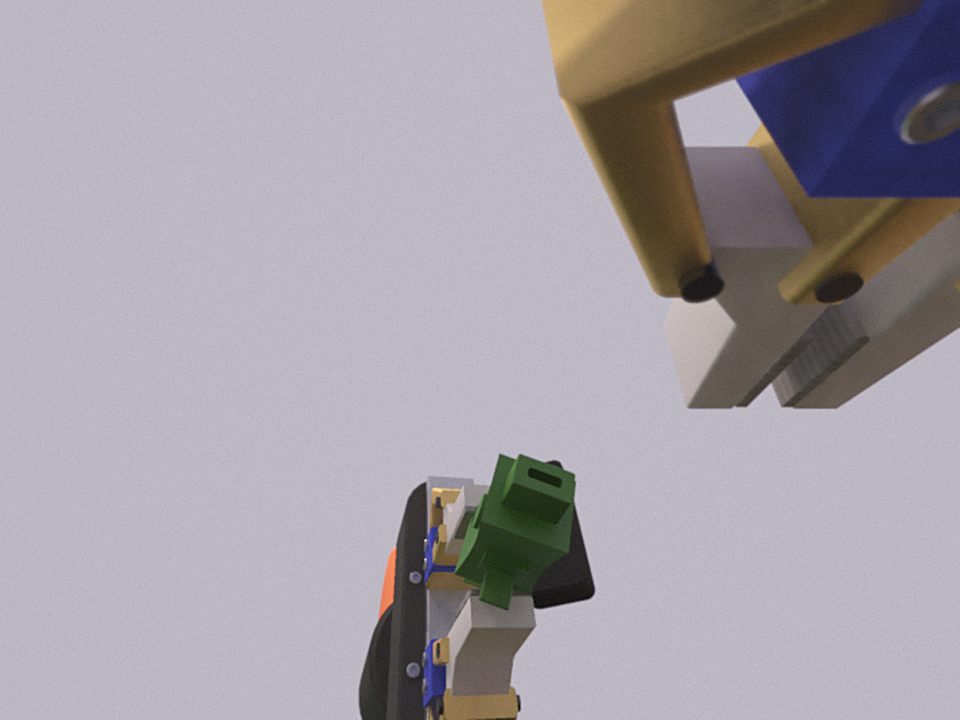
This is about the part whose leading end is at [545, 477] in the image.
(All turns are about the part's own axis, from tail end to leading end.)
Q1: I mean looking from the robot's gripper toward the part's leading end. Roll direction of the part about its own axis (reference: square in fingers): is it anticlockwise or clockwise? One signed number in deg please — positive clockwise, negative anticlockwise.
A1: -19
